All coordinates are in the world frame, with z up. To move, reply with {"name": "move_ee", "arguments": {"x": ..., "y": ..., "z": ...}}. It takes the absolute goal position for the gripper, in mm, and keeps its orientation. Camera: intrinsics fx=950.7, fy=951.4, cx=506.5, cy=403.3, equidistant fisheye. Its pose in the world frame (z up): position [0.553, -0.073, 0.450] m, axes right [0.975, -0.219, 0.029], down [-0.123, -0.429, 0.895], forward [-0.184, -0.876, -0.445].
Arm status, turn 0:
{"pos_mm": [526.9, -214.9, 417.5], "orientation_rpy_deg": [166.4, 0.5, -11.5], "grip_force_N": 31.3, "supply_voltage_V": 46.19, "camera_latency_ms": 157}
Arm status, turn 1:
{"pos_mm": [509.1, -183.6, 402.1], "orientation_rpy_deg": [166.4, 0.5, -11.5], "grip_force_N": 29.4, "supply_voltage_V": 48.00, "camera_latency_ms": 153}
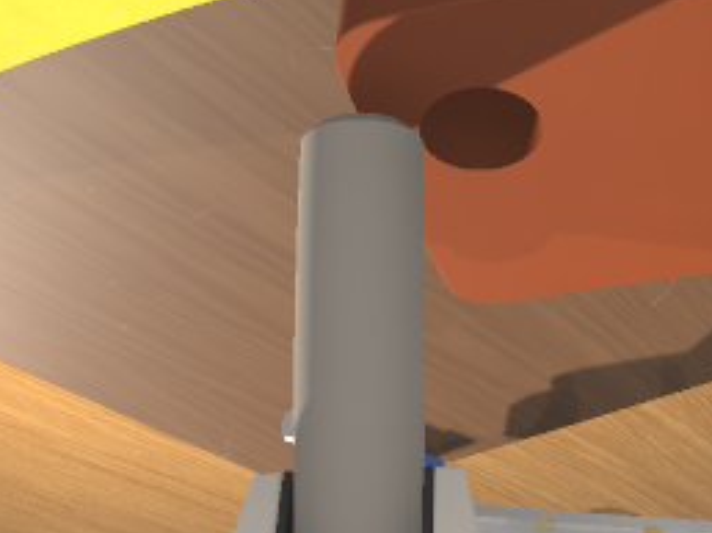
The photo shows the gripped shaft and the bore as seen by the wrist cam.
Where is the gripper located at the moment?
[509.1, -183.6, 402.1]
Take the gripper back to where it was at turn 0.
{"name": "move_ee", "arguments": {"x": 526.9, "y": -214.9, "z": 417.5}}
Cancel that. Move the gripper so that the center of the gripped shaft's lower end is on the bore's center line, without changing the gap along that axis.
{"name": "move_ee", "arguments": {"x": 524.6, "y": -192.7, "z": 402.1}}
